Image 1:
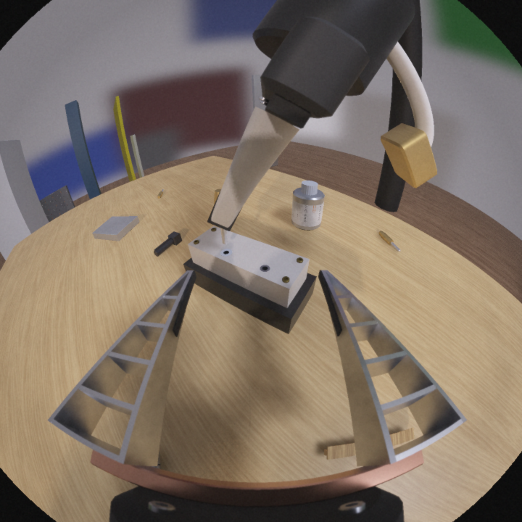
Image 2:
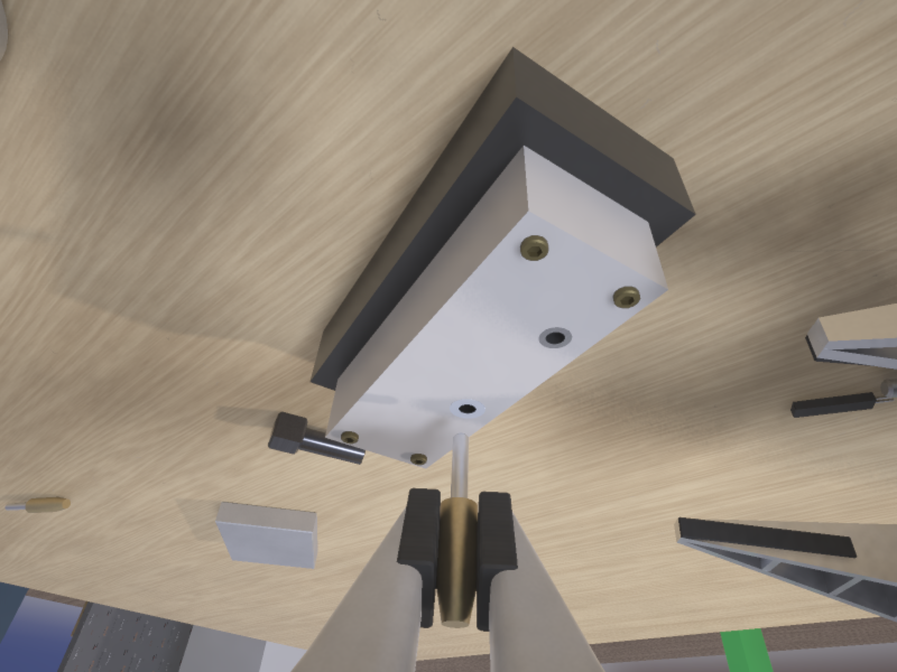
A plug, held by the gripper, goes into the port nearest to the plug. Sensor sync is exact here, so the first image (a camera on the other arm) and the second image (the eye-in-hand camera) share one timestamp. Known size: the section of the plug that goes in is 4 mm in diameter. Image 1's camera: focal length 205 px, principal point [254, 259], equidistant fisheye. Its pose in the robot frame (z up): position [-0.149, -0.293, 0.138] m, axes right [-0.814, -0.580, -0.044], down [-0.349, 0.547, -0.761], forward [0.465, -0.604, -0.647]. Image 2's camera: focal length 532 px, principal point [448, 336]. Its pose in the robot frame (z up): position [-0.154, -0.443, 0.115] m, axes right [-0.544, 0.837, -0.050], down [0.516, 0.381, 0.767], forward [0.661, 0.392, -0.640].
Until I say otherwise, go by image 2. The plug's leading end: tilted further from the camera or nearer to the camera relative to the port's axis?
further

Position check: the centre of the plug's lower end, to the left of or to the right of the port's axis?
left

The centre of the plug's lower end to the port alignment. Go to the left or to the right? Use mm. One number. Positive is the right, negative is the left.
1.4
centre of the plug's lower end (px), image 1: [225, 243]
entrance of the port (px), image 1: [226, 252]
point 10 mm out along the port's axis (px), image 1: [224, 241]
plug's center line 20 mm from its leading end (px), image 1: [222, 220]
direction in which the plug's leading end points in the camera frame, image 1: [0.01, 0.76, 0.65]
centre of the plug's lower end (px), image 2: [461, 435]
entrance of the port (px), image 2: [467, 408]
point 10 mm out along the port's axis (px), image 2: [466, 443]
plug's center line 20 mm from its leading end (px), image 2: [458, 513]
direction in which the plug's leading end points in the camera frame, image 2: [0.04, -0.75, 0.66]
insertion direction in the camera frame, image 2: [0.05, -0.77, 0.64]
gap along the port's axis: 7.9 mm
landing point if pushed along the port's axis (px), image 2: [462, 408]
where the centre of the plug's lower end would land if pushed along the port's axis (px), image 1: [226, 251]

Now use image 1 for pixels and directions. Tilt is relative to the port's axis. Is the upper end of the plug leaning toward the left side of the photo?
No

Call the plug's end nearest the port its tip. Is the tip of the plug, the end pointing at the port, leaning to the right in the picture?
No
